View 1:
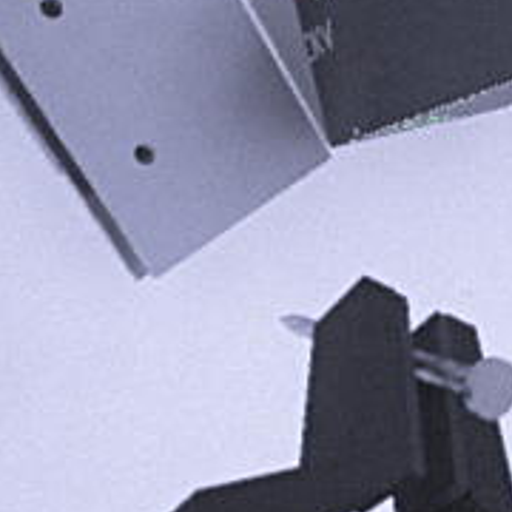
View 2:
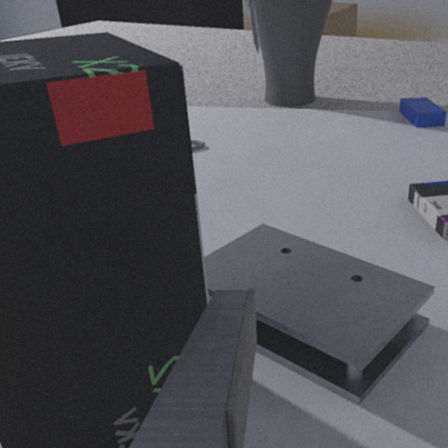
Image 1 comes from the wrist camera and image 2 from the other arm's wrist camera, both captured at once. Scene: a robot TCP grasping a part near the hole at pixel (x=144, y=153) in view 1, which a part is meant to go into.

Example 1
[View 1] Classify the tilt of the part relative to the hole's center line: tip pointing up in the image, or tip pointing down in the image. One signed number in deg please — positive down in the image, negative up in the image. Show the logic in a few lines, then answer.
Tip at x=280, y=319
30 mm back along its center line: x=424, y=365
If it were straight, that would be at x=408, y=320
The difference has a component of 49.0 px down in the image
At about 10.05 px/mm, that's 49.0 / 10.05 = 4.9 mm
Its tail end leans asin(4.9 / 30) = 9° that way, so its tip points up in the image
=> -9

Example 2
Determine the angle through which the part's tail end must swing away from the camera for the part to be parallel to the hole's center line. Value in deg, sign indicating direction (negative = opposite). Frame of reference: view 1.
-1

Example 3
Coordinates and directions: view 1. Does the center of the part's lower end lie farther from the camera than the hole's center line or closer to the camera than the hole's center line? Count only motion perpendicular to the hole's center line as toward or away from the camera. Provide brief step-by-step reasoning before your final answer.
View 1: tip at x=280, y=319, hole at x=144, y=153
View 2: tip at x=258, y=53, hole at x=286, y=250
Let g be the gap along the axis, d the offset away from view 1's camera, and s the offset downward in view 1
s ≈ 30.2 mm
In view 1 it looks 3.4 mm out along the axis: 0.32 g + 0.91 d - 0.26 s = 3.4
In view 2 it looks 71.7 mm out along the axis: 0.86 g - 0.29 d + 0.42 s = 71.7
Solving: g = 65.1 mm, d = -10.5 mm
=> closer
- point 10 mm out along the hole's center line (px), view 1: x=159, y=144
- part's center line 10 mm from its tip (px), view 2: x=253, y=23
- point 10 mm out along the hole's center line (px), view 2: x=285, y=227
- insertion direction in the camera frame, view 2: [0.00, 0.85, 0.53]
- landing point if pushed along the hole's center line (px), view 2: x=264, y=214
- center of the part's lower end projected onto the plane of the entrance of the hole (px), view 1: x=143, y=317

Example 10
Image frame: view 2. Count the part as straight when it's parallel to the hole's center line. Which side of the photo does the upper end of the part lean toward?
The left.

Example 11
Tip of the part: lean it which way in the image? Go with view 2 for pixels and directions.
Left
